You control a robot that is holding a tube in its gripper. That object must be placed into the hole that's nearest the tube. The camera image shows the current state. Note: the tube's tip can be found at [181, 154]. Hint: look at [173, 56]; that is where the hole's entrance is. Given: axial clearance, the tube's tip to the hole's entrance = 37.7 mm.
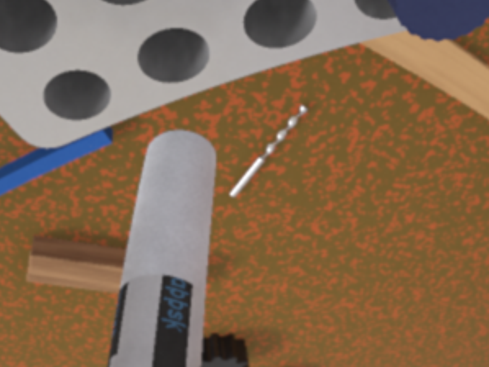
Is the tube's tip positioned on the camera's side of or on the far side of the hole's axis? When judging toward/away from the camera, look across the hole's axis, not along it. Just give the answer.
far side

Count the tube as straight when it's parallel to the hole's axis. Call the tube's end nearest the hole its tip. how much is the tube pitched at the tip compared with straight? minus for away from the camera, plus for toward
-7.5°

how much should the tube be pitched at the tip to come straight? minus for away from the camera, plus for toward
+7.5°

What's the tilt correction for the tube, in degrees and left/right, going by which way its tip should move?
9.8° left

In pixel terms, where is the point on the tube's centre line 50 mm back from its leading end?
[158, 327]

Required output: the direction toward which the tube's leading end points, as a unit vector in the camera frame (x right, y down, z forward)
[-0.01, -0.85, 0.53]
